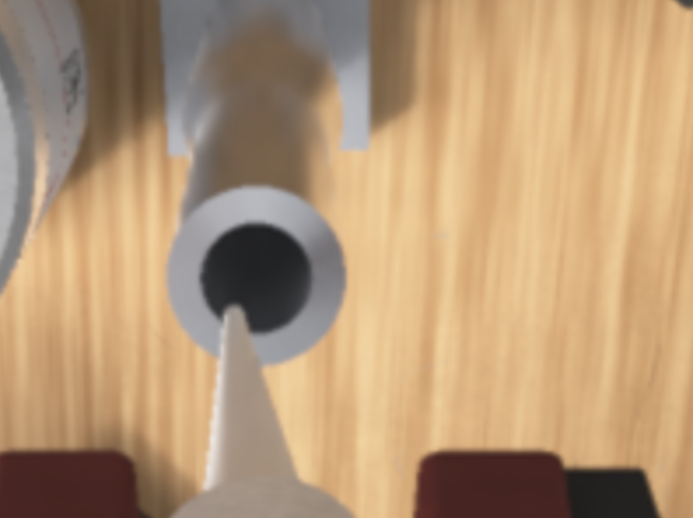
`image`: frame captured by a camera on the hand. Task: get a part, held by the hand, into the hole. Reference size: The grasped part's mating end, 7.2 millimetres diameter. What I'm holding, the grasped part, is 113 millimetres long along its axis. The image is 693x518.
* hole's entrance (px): (256, 279)
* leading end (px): (233, 314)
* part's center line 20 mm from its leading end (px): (242, 392)
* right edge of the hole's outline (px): (312, 279)
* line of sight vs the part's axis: 15.4 degrees
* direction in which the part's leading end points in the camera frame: [-0.05, -0.47, 0.88]
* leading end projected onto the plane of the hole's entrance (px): (234, 309)
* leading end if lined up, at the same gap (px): (256, 283)

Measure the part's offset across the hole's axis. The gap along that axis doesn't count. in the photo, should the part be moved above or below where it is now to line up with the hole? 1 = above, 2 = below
1

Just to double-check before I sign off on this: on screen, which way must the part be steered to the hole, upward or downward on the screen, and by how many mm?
Upward, 2.4 mm

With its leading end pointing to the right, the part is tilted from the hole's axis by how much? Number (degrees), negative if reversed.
-2.9

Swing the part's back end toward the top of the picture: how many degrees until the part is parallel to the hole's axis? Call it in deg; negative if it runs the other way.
0.1
